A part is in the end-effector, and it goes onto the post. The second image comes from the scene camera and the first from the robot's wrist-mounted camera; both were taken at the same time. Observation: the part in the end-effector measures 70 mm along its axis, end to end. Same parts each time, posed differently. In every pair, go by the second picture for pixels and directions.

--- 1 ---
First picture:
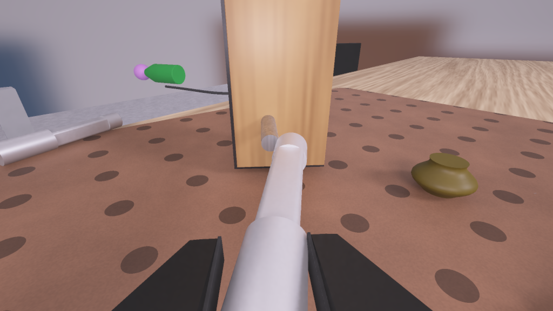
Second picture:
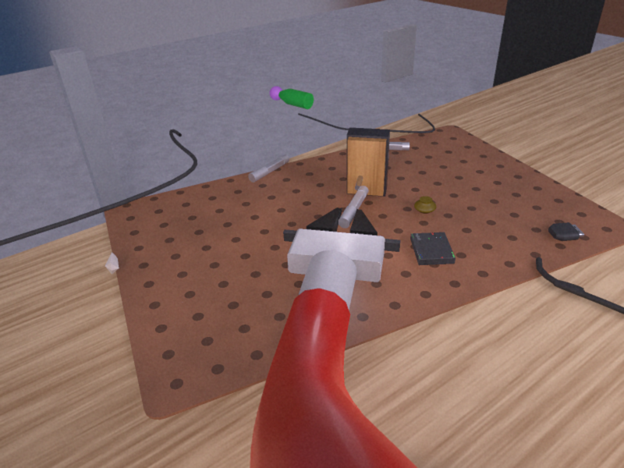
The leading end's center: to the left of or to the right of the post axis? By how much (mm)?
7.6 mm right
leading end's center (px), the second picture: (363, 189)
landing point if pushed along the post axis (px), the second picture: (364, 189)

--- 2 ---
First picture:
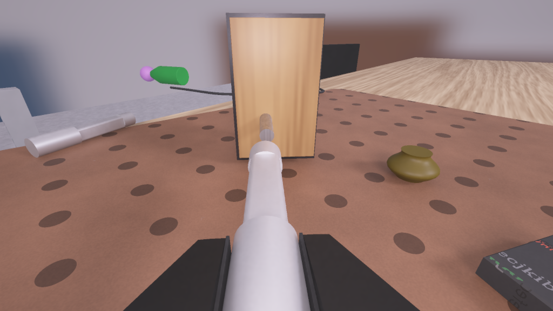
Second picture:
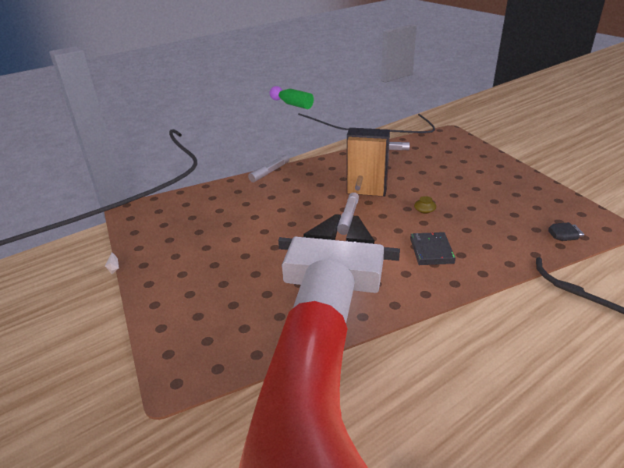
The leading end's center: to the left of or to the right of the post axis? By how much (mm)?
1.3 mm left
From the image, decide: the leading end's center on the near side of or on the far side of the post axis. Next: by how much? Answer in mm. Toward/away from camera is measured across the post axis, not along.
0.5 mm to the near side
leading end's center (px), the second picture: (353, 196)
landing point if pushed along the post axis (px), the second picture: (356, 187)

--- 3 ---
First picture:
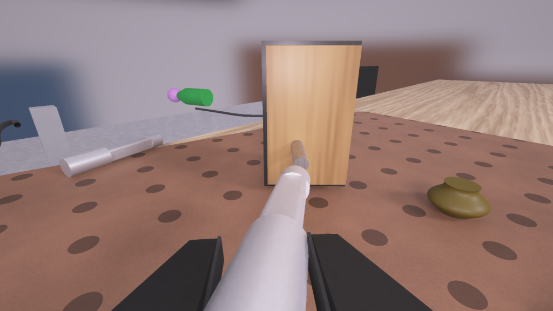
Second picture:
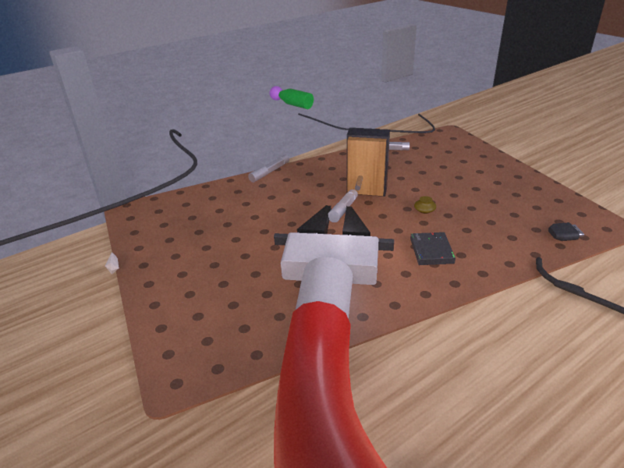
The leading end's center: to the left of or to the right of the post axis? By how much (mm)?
3.3 mm left
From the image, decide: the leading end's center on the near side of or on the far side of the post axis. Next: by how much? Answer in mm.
1.3 mm to the far side
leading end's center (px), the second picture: (353, 193)
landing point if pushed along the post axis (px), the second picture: (354, 188)

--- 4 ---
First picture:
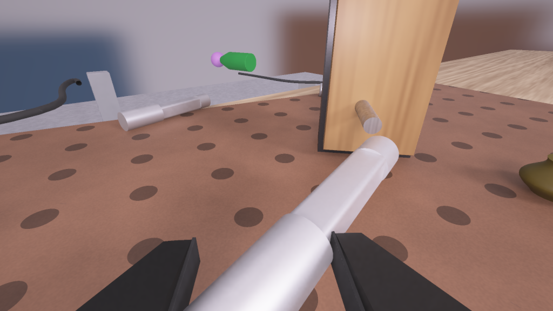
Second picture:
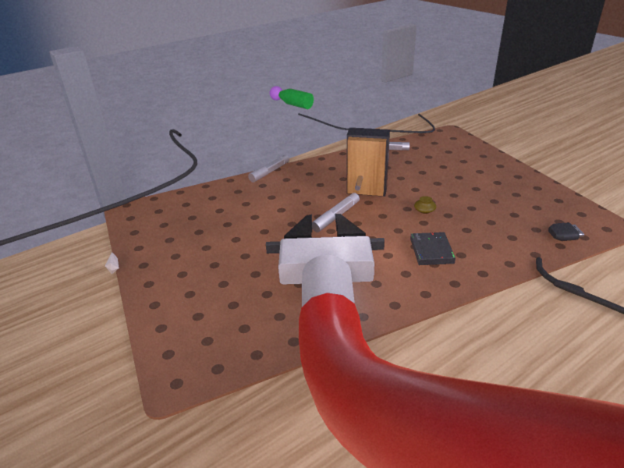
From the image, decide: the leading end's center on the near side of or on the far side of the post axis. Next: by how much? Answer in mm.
3.1 mm to the far side
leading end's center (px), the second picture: (355, 197)
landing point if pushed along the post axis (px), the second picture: (357, 190)

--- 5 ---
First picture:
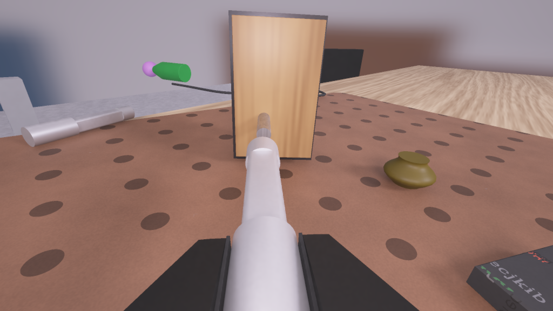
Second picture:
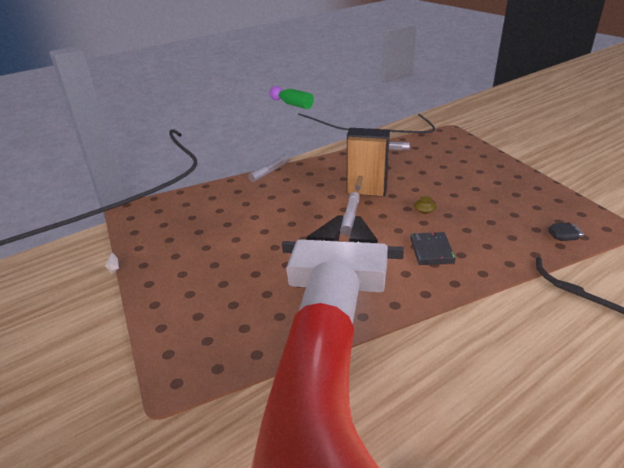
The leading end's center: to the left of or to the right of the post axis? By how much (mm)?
0.8 mm left
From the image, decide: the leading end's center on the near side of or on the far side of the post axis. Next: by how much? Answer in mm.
1.6 mm to the near side
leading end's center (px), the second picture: (354, 196)
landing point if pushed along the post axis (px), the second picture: (357, 186)
